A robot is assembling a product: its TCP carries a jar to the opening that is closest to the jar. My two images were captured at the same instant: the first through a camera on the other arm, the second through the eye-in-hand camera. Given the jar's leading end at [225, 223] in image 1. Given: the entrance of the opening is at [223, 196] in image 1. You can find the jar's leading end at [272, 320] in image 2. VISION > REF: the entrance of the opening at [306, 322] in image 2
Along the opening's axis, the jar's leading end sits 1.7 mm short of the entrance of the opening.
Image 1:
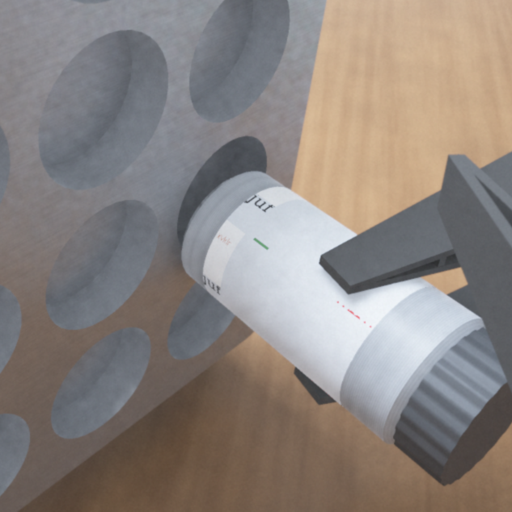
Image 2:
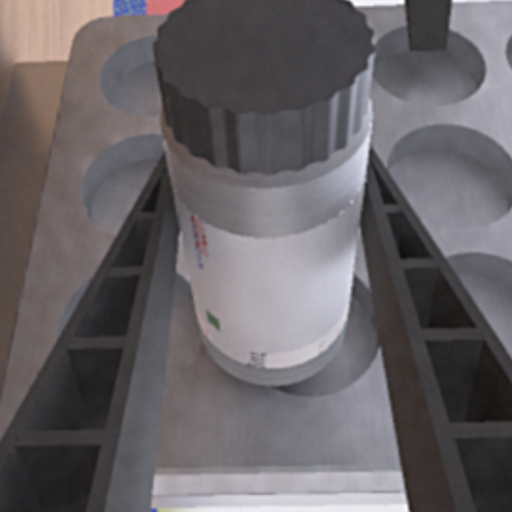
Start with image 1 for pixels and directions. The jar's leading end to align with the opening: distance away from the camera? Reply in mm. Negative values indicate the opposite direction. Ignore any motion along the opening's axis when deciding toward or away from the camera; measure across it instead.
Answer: -5.7
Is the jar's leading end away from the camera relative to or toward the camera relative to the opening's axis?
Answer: Away
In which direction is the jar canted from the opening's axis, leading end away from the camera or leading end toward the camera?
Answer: Away
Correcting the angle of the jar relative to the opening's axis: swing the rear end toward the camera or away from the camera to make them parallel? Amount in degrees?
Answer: Away, 4 degrees
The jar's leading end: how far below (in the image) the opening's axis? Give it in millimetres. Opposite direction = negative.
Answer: +5.9
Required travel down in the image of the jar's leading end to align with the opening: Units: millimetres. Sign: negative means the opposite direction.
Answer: -5.9
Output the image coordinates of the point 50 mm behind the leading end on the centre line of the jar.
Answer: [369, 332]
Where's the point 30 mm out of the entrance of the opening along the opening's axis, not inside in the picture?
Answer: [314, 251]
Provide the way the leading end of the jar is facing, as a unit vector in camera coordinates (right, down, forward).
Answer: [-0.61, -0.49, 0.62]
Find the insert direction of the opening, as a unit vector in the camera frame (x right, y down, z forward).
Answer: [-0.69, -0.46, 0.56]
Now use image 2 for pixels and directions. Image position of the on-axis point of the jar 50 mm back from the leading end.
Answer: [267, 182]
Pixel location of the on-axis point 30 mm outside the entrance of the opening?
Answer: [310, 262]
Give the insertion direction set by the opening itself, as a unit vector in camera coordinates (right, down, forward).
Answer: [0.05, 0.59, 0.81]
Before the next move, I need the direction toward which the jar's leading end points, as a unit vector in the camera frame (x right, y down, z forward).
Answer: [0.05, 0.67, 0.74]
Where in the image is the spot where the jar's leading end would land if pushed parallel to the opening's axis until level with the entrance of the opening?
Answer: [272, 323]
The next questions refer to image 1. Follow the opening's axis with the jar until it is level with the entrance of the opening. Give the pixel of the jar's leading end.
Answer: [220, 220]
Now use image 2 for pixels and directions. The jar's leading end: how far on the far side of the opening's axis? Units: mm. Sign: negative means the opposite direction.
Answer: -0.5
